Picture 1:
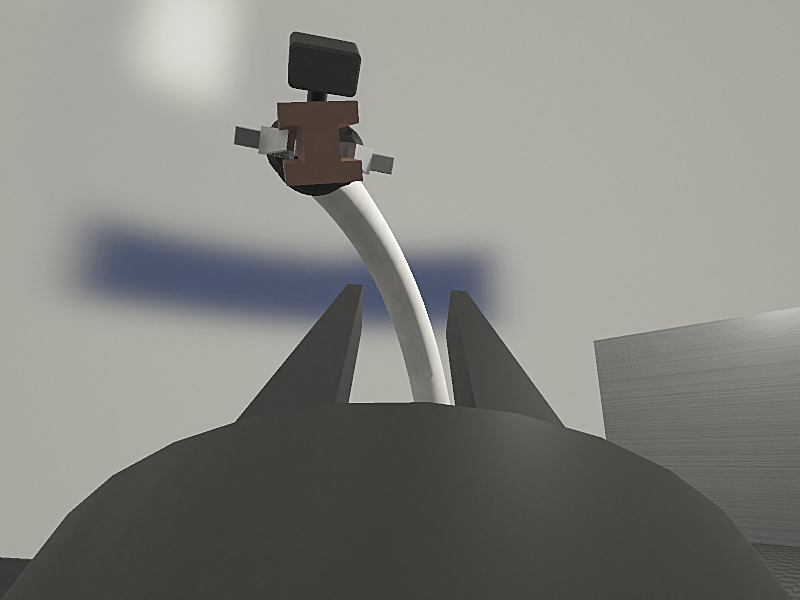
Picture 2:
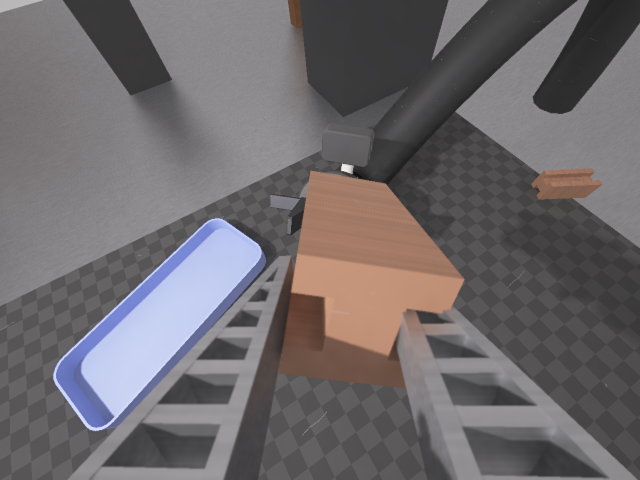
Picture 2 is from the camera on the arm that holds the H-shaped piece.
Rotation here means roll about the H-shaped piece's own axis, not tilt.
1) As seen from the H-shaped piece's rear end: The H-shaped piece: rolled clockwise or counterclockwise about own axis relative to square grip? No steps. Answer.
Clockwise
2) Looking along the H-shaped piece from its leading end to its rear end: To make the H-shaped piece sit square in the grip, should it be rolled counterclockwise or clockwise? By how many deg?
13.6 deg clockwise
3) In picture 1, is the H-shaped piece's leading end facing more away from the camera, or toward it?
Toward
